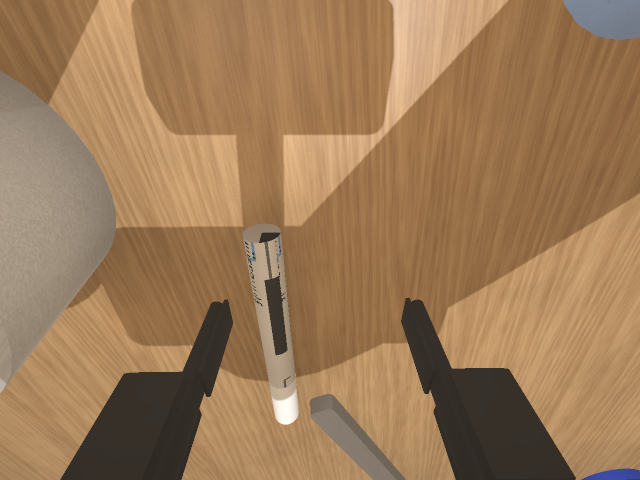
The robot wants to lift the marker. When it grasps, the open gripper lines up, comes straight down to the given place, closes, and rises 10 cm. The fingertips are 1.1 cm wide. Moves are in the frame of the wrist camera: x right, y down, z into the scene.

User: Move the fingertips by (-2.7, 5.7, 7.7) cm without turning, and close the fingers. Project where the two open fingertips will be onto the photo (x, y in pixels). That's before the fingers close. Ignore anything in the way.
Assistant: (223, 375) and (321, 374)

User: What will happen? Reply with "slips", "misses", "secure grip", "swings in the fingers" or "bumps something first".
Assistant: secure grip
